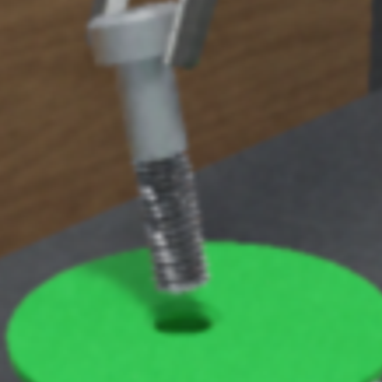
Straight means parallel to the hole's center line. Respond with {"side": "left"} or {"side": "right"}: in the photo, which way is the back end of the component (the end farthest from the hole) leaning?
{"side": "left"}
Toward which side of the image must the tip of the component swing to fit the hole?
Left
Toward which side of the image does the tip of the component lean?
Right
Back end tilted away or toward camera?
away
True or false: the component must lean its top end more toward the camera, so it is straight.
True
